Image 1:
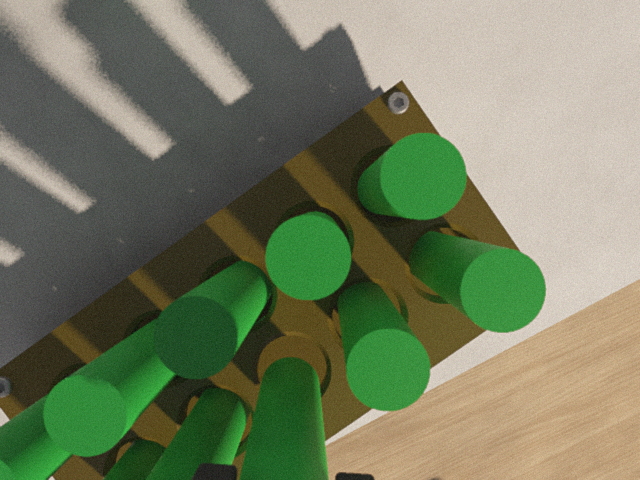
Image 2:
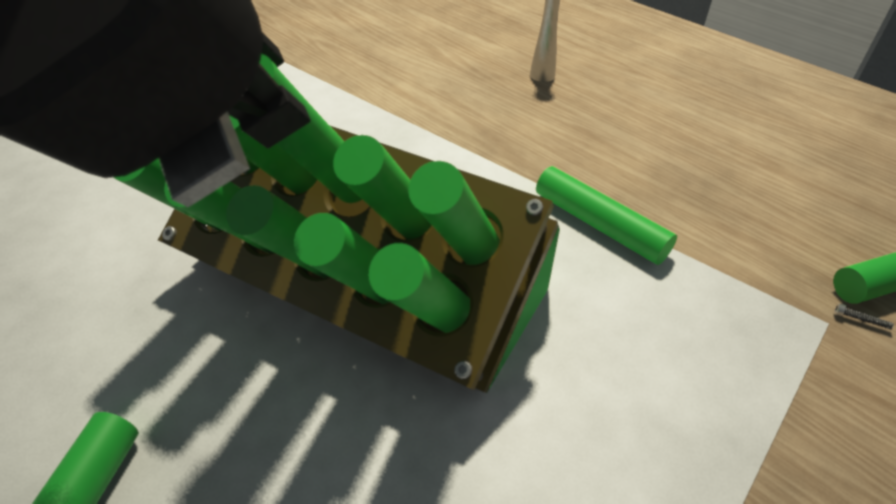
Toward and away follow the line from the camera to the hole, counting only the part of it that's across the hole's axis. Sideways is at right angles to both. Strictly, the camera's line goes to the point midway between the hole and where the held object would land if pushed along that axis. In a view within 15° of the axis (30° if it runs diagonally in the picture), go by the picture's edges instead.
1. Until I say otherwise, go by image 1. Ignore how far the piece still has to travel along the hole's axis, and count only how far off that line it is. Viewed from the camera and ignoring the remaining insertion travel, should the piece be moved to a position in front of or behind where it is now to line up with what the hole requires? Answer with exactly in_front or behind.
in_front

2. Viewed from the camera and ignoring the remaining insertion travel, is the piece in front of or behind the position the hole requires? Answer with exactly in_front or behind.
behind

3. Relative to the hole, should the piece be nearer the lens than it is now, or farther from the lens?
Nearer

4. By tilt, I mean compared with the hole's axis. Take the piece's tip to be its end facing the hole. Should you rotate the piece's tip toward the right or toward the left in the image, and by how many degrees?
Toward the right, 2°

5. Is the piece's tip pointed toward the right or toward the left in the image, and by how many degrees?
Toward the left, 2°

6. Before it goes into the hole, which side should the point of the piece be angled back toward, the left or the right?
It should be angled back toward the right.
